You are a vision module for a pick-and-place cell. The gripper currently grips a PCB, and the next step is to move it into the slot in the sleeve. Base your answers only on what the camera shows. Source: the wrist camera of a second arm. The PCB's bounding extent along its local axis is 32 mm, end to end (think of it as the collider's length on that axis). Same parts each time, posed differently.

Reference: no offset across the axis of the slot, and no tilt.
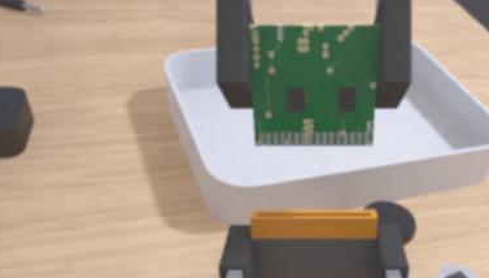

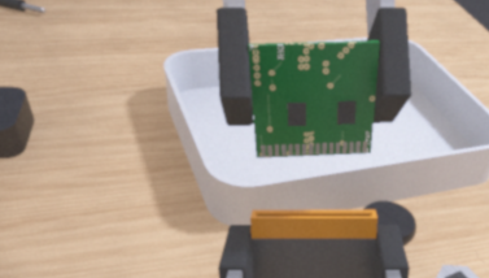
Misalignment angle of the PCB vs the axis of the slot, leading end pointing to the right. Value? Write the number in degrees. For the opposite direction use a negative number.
0
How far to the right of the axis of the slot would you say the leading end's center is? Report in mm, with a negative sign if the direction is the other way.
0.0
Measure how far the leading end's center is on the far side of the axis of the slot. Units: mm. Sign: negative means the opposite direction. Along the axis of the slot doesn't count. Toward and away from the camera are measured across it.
2.5
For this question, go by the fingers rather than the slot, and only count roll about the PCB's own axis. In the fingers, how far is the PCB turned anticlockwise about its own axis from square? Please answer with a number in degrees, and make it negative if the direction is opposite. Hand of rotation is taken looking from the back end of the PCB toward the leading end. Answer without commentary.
0

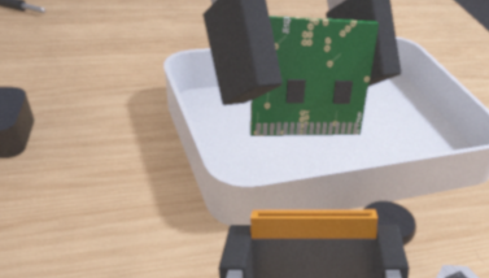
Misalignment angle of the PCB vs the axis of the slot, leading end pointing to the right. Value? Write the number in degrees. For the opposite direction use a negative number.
-6
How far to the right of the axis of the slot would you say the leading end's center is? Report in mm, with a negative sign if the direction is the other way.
-2.1
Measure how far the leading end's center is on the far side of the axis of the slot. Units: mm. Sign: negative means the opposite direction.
5.4
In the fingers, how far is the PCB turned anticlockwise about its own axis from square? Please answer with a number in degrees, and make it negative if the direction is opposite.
-17

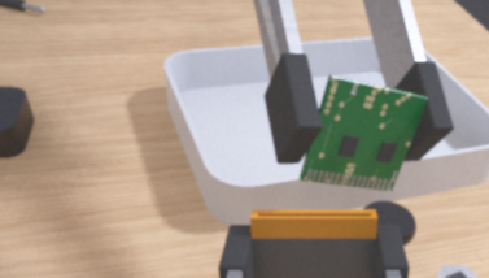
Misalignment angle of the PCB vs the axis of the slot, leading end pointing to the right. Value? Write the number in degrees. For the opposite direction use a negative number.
-16
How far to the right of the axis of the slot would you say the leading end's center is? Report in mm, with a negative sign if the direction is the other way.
10.4
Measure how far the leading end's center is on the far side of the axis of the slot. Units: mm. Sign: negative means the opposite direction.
9.9
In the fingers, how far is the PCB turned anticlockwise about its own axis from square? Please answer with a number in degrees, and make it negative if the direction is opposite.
1

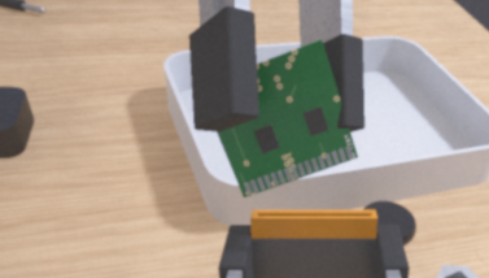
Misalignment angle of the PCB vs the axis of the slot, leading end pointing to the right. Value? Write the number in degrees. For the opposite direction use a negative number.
19
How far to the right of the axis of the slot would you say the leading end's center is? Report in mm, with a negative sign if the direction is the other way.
-3.9
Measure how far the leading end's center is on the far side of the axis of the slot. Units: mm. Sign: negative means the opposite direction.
-9.1

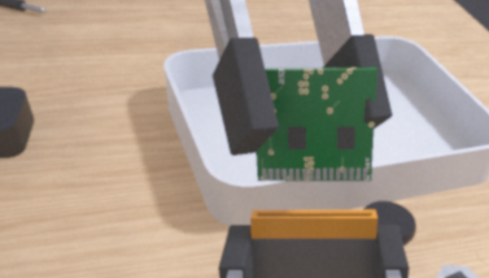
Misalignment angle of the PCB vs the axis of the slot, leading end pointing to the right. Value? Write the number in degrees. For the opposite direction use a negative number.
0
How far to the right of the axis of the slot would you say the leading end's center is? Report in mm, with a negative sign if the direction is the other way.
0.2
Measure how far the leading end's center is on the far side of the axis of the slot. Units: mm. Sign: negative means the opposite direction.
0.0
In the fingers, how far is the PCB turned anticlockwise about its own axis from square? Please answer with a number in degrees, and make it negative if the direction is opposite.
-27

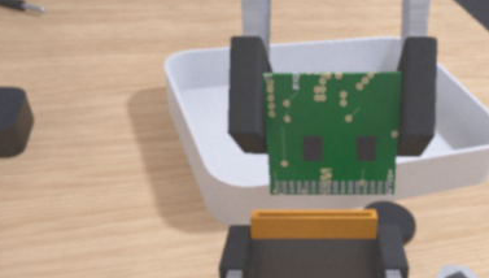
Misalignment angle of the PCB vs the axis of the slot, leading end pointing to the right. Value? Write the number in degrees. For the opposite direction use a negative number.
1
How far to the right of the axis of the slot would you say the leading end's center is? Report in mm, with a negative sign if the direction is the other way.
5.2
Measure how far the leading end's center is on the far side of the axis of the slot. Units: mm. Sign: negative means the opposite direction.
-13.8
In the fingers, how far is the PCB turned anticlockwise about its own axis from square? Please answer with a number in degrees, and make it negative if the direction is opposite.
0

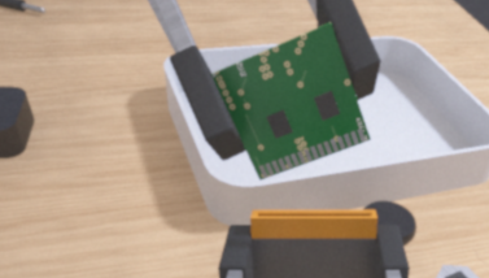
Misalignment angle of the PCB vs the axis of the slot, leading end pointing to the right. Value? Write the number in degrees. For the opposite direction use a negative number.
22
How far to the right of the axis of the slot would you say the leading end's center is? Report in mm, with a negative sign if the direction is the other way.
0.1
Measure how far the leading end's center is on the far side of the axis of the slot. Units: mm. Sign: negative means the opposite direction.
-4.0
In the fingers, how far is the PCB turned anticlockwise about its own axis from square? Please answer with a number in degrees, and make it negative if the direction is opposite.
-15
